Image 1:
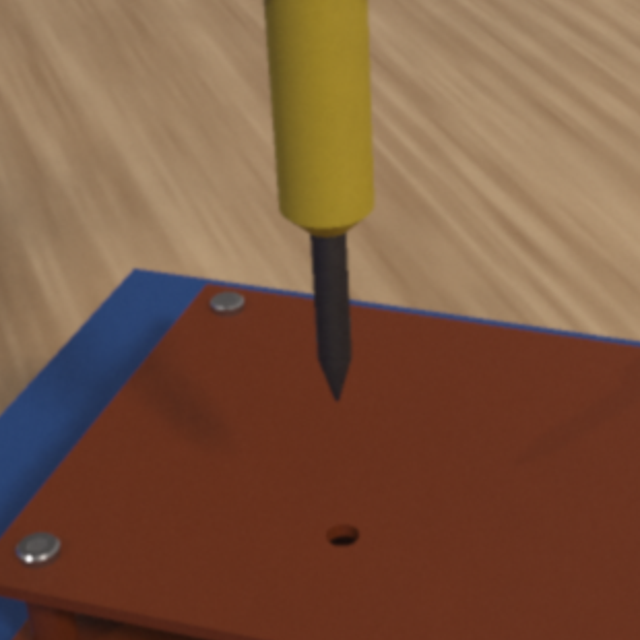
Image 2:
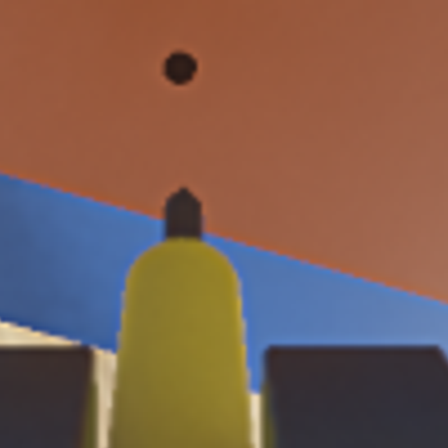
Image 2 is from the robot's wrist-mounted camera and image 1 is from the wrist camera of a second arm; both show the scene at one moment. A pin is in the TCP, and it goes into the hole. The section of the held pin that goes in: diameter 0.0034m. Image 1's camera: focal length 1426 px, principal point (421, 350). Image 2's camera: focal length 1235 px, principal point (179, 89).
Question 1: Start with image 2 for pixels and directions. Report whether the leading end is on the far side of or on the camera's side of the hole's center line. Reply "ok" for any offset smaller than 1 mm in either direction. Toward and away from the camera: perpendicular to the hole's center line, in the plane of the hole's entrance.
far side

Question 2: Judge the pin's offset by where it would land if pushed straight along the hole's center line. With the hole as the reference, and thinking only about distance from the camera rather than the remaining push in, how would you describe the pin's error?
Further from the camera than the target

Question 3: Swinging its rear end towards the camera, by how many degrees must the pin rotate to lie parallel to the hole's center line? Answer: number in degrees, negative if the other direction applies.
0

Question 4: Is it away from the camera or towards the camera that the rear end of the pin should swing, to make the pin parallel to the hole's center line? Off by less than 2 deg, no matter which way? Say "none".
none

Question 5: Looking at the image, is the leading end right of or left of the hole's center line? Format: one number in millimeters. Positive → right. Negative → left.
0.4
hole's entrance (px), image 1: (342, 535)
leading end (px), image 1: (337, 399)
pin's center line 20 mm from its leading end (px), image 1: (327, 220)
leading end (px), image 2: (183, 188)
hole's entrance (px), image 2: (180, 68)
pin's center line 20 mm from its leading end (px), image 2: (182, 282)
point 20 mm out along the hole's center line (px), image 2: (179, 123)
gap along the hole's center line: 22.2 mm
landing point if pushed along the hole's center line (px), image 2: (183, 117)
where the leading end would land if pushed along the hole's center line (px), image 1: (345, 569)
